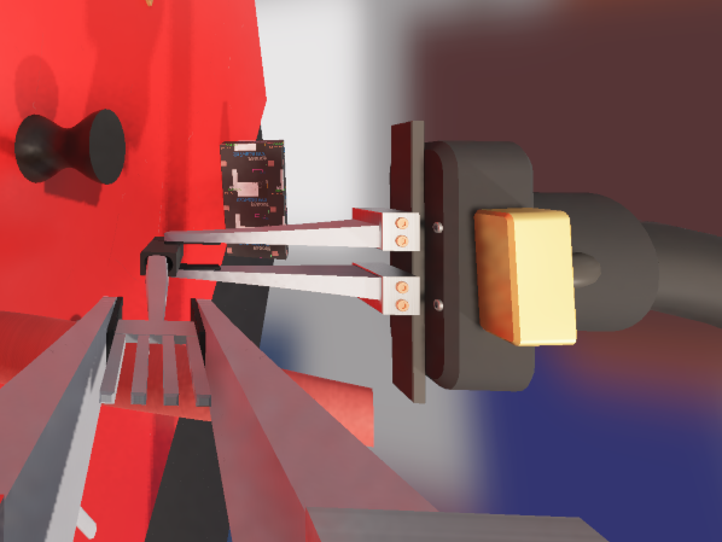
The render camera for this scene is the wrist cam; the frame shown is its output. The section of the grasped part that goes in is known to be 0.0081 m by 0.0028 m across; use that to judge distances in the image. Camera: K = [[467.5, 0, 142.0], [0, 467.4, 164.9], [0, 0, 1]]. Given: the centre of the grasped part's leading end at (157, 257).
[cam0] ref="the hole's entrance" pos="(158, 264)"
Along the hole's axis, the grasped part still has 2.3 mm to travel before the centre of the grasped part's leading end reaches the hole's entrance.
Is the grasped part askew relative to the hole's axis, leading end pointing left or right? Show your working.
Leading end at (157, 257)
50 mm back along its center line: (156, 285)
If it were straight, that would be at (139, 284)
The difference has a component of 16.8 px right
At about 3.0 px/mm, that's 16.8 / 3.0 = 5.6 mm
Its back end leans asin(5.6 / 50) = 6° that way, so its leading end points left
=> left
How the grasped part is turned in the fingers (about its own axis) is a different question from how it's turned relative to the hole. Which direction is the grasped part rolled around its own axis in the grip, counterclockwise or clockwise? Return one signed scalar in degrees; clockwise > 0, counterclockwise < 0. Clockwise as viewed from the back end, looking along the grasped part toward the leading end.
0
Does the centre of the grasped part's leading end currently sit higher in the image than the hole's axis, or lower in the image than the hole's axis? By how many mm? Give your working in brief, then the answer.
Leading end at (157, 257), hole at (158, 264)
Gap along the axis ≈ 2.3 mm
Pushed straight in, it lands at (157, 256)
Its miss has a component of 7.8 px up in the image
Scale that way ≈ 2.27 px/mm
Offset = 7.8 / 2.27 = 3.4 mm
=> higher, 3.4 mm
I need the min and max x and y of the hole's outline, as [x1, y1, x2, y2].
[143, 255, 172, 273]
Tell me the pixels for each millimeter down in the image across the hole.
2.3
